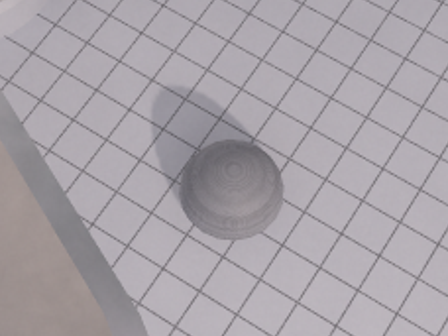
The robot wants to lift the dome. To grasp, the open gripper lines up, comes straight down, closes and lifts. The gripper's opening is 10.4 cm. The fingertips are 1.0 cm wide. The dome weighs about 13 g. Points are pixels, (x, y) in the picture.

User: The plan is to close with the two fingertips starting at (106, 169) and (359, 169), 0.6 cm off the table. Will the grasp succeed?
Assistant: Yes
